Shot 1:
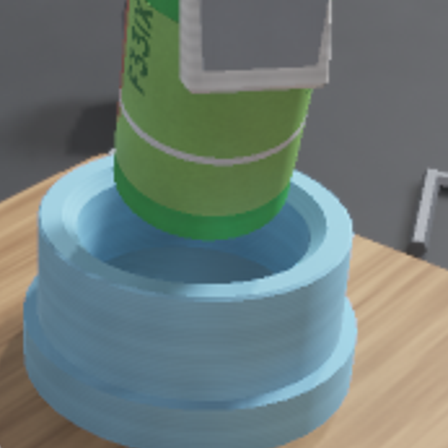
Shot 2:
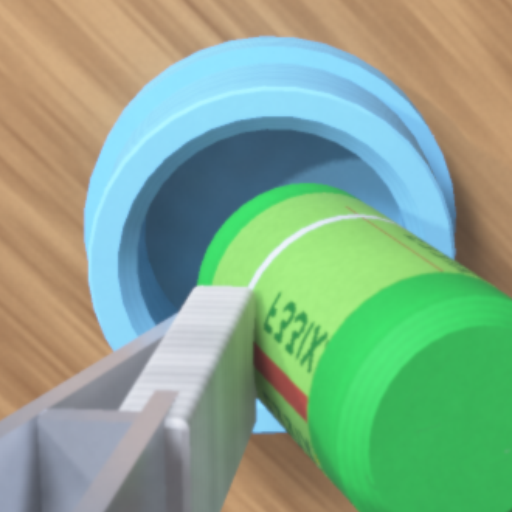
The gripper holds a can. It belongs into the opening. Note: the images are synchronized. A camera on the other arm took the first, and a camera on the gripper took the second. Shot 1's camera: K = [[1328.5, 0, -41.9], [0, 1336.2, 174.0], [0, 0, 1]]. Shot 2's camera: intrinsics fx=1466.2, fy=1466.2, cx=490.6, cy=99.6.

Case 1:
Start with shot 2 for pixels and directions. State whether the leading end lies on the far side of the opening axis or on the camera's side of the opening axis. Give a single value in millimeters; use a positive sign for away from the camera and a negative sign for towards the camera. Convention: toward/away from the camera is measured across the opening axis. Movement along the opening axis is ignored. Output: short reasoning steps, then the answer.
Shot 2: leading end at (291, 277), opening at (275, 265)
Shot 1: leading end at (199, 184), opening at (192, 214)
Let g be the gap along the axis, d the offset away from shot 2's camera, and s the offset to the right in shot 2
s ≈ 1.7 mm
In shot 2 it looks 1.5 mm out along the axis: 0.31 g + 0.95 d - 0.02 s = 1.5
In shot 1 it looks 3.9 mm out along the axis: 0.88 g - 0.11 d - 0.47 s = 3.9
Solving: g = 5.3 mm, d = -0.1 mm
Answer: -0.1
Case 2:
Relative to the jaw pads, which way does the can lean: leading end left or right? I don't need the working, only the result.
Left
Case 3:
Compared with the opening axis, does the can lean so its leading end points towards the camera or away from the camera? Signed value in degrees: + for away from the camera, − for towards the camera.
-1
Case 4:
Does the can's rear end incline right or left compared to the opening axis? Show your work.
Leading end at (291, 277)
30 mm back along its center line: (404, 374)
If it were straight, that would be at (298, 384)
The difference has a component of 106.6 px right
At about 10.98 px/mm, that's 106.6 / 10.98 = 9.7 mm
Its rear end leans asin(9.7 / 30) = 19° that way, so its leading end points left
Answer: Right
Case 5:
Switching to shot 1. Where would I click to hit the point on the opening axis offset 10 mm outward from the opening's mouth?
(196, 147)
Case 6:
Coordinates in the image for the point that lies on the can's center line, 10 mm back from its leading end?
(207, 129)
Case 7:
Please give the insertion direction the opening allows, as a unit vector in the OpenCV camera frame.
[0.03, 0.89, 0.46]
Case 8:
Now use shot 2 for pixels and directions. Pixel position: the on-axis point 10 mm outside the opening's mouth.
(276, 294)
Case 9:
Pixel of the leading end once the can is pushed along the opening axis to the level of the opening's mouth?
(290, 262)
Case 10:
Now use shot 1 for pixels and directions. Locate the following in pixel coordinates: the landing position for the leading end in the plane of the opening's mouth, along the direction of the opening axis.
(196, 221)
